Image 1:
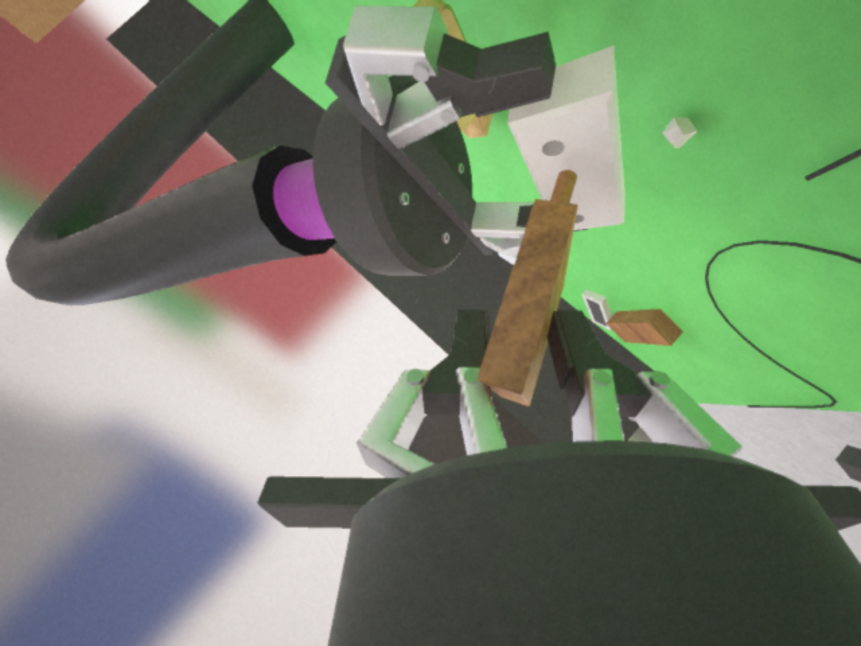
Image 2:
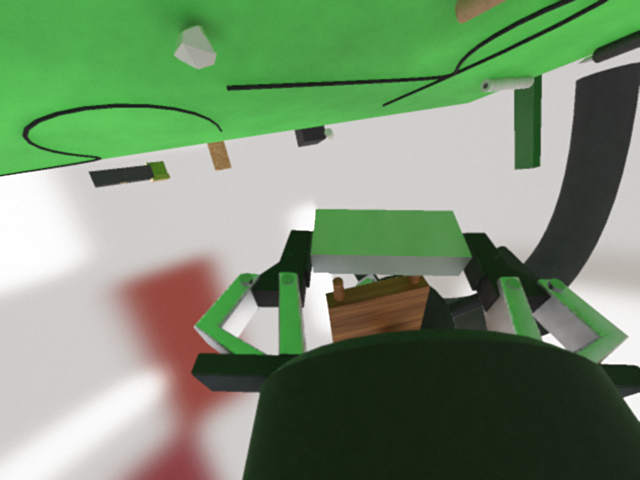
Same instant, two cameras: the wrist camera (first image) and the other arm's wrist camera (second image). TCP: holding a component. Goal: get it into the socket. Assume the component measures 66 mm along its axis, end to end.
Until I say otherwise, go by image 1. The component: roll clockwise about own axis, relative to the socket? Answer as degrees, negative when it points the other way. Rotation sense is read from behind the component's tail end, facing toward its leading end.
14

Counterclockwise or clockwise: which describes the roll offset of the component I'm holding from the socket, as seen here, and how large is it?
Clockwise, 14°.

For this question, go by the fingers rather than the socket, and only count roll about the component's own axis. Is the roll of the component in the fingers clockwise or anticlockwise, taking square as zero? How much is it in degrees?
anticlockwise, 14 deg

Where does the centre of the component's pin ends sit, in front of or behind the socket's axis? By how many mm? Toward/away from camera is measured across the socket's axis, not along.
in front, 0.2 mm

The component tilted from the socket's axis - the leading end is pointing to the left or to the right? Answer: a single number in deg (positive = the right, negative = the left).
12

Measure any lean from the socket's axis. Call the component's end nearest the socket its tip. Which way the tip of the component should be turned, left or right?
It should be turned to the left.
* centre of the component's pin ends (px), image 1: (563, 216)
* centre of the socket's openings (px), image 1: (566, 189)
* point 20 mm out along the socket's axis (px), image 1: (563, 239)
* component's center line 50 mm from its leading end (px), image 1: (523, 348)
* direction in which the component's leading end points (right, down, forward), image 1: [0.33, -0.93, 0.19]
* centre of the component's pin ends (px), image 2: (377, 271)
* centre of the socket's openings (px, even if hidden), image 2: (380, 258)
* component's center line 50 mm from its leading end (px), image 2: (375, 325)
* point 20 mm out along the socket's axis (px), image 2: (375, 280)
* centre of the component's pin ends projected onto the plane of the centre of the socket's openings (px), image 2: (380, 259)
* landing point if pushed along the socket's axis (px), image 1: (564, 188)

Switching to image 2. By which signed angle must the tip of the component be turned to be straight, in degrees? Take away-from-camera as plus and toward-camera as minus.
-9°

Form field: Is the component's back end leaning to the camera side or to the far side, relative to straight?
The back end leans 9° to the camera side.
